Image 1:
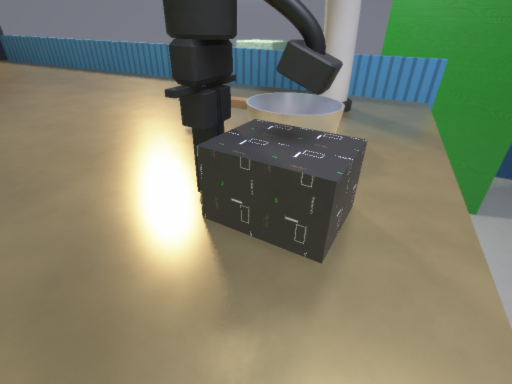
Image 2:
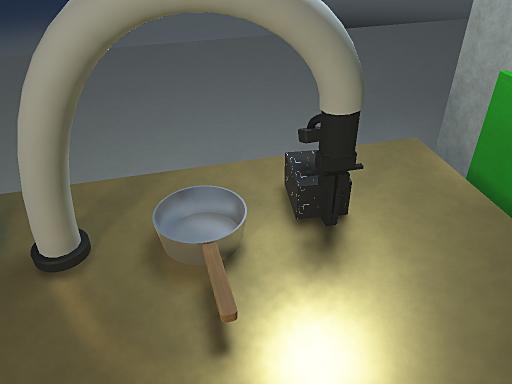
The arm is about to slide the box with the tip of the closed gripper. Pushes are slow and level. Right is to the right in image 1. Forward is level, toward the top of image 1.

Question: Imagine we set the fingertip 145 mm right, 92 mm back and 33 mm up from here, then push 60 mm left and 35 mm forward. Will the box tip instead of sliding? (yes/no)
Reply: no
